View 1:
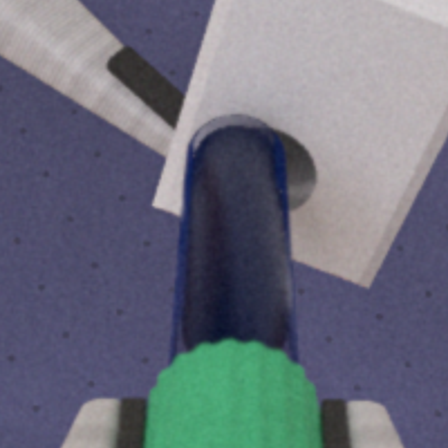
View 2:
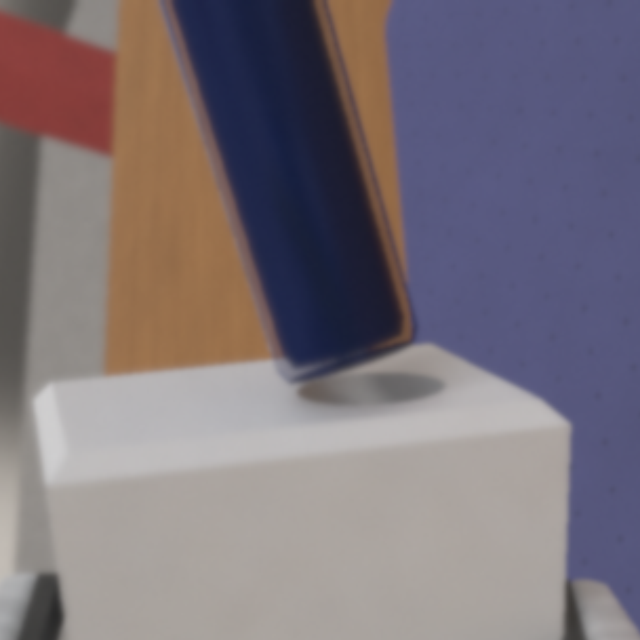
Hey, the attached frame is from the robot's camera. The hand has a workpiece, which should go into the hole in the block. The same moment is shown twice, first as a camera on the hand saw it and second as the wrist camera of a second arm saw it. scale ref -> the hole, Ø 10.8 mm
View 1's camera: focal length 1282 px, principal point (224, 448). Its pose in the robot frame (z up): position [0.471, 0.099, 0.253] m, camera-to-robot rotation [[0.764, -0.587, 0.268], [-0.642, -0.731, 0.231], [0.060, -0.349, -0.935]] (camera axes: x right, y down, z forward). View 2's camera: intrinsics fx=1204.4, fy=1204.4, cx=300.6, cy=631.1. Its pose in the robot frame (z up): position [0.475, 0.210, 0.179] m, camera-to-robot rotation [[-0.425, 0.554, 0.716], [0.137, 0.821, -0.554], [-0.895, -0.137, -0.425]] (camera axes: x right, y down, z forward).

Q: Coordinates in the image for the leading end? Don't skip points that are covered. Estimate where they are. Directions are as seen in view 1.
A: (235, 158)
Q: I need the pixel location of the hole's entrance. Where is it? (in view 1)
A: (265, 171)
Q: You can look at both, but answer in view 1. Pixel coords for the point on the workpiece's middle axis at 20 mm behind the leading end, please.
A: (234, 258)
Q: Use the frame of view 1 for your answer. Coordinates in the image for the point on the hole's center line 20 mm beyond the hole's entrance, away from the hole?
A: (221, 297)
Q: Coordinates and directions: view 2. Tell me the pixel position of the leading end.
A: (350, 362)
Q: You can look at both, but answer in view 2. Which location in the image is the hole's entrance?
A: (370, 388)
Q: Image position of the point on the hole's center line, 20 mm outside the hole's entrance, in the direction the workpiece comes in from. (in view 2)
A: (361, 84)
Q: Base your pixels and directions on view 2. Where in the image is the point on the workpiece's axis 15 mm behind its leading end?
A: (283, 137)
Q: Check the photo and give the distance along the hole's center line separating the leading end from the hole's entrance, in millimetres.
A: 2.7
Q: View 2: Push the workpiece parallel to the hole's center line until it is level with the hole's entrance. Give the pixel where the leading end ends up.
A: (352, 401)
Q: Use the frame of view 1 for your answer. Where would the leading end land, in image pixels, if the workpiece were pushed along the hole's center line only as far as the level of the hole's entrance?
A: (241, 142)
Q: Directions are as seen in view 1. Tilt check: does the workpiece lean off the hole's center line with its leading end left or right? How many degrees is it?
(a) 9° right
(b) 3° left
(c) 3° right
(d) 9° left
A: d
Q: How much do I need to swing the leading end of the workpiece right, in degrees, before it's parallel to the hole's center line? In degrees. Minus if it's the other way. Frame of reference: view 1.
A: 9
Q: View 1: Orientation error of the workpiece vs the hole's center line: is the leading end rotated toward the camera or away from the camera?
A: Away
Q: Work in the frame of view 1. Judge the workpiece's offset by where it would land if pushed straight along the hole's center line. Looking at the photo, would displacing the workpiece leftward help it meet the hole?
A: No
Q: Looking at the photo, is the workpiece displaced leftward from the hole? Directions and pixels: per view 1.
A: Yes
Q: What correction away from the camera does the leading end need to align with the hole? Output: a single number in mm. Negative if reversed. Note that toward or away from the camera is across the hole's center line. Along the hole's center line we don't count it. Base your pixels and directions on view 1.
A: 2.3
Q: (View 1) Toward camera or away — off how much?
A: 2.3 mm toward the camera.
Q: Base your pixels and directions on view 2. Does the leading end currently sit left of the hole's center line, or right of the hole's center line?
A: Left
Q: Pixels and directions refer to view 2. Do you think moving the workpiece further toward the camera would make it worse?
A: Yes
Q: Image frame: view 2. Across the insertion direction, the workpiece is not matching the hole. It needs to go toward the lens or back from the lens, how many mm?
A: Back from the lens, 3.8 mm.
